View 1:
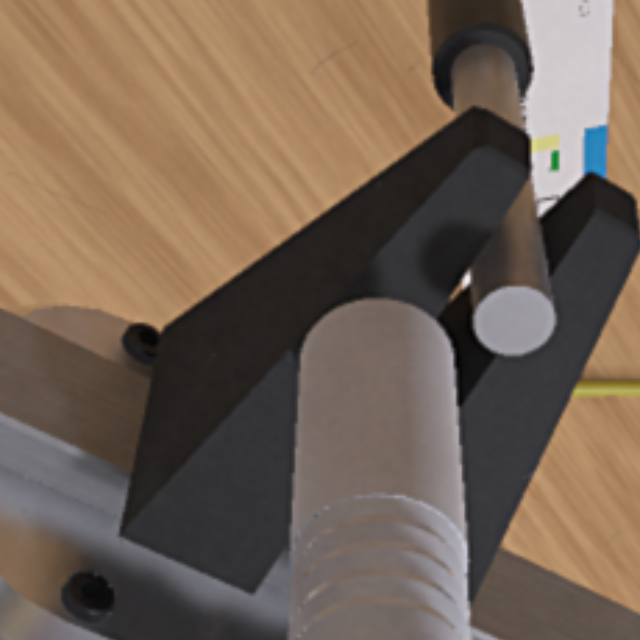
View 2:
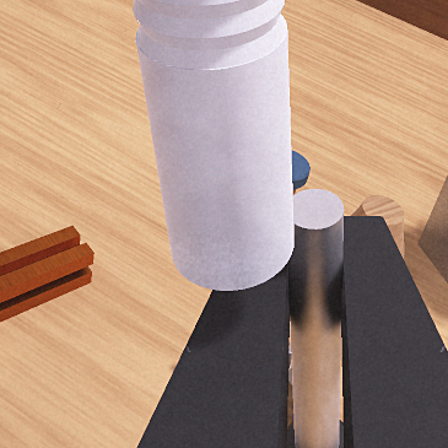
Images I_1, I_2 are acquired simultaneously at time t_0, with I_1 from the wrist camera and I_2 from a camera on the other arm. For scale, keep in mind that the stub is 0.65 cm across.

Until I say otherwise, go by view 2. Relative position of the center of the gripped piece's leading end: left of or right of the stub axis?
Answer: Left
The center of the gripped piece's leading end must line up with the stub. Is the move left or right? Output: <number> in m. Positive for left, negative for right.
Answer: -0.009
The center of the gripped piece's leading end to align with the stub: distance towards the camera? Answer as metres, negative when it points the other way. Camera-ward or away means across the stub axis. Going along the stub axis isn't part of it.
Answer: -0.007
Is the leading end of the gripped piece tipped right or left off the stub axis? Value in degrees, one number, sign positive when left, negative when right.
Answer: 0
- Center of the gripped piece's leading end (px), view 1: (376, 362)
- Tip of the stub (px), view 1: (514, 321)
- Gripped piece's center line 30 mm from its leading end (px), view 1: (379, 616)
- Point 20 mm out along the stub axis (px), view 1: (533, 473)
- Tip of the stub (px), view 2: (314, 208)
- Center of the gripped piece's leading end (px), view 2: (233, 245)
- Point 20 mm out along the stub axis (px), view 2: (313, 54)
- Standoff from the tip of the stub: 0.002 m
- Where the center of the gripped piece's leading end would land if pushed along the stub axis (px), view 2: (234, 261)
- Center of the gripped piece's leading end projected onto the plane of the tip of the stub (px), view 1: (376, 345)
